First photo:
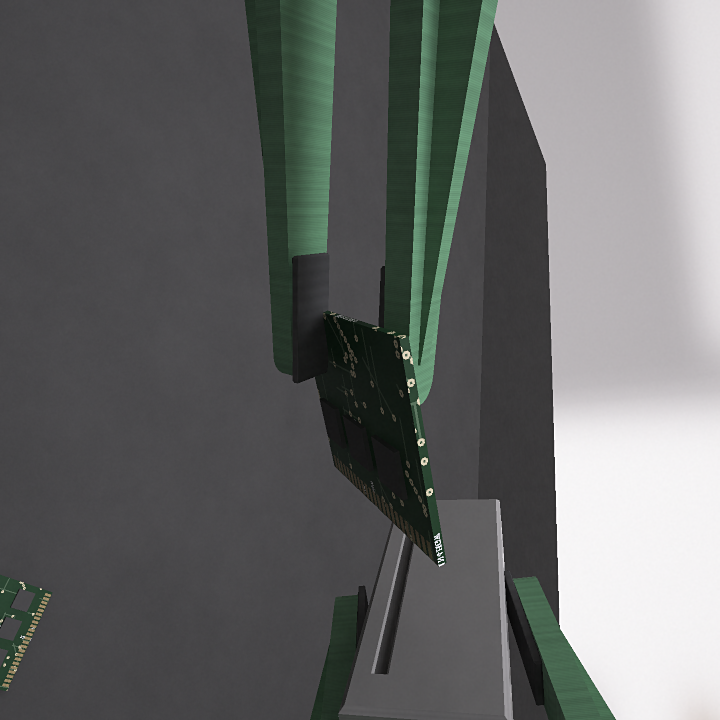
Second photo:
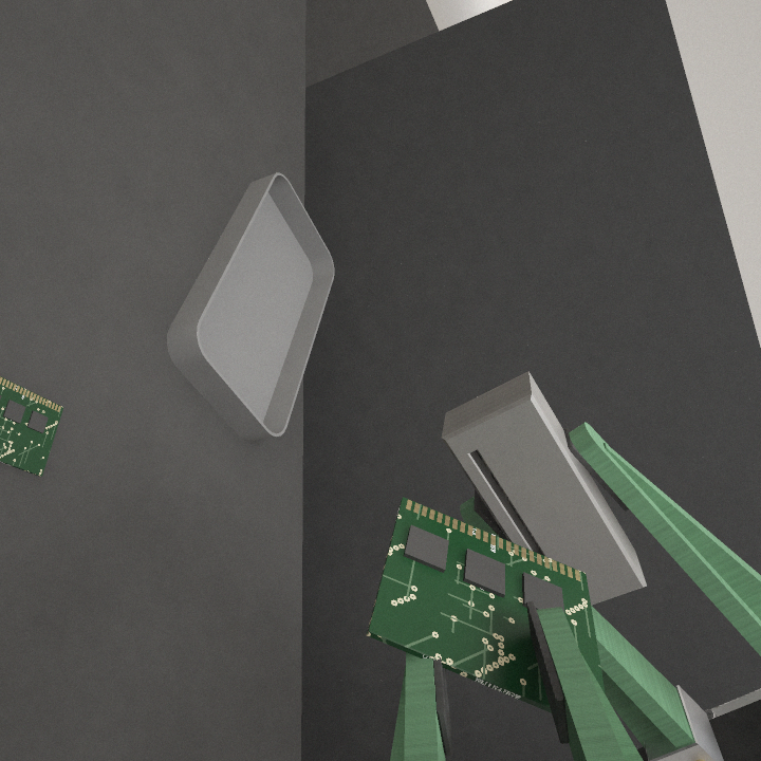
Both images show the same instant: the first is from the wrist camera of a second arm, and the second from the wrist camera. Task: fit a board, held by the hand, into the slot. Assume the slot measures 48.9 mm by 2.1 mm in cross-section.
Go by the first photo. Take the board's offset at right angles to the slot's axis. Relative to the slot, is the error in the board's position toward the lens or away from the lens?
Away from the lens

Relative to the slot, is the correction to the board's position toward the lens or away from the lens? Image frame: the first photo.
Toward the lens

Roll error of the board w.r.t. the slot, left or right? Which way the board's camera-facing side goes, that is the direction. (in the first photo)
right

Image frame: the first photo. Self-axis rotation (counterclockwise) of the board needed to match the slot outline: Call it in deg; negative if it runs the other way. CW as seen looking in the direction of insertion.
-36.0

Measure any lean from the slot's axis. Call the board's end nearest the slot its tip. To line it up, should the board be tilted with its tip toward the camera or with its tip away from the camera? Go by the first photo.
Tilt it 2.1° with its tip toward the camera.

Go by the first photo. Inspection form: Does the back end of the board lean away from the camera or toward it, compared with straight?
The back end leans 2.1° toward the camera.

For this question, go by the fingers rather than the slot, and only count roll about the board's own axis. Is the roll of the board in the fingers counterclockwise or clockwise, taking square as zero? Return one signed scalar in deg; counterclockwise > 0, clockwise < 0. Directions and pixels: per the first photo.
-30.5

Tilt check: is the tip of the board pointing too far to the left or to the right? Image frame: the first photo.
right

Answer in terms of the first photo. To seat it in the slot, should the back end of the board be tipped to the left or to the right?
right
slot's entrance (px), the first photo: [400, 576]
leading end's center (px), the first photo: [380, 506]
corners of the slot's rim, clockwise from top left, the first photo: [410, 513], [418, 513], [386, 672], [373, 671]
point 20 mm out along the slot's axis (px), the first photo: [389, 486]
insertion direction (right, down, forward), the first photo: [0.13, 0.96, 0.25]
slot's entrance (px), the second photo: [519, 525]
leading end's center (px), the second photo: [492, 536]
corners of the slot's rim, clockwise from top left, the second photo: [469, 454], [476, 450], [567, 591], [560, 594]
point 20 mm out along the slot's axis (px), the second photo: [523, 575]
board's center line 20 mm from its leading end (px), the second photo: [490, 597]
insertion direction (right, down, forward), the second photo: [0.17, -0.37, 0.91]
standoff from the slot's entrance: 11.6 mm
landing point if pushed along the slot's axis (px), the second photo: [493, 509]
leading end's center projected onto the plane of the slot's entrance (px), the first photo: [387, 555]

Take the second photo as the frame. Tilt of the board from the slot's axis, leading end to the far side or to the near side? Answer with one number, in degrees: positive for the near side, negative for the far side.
3.7
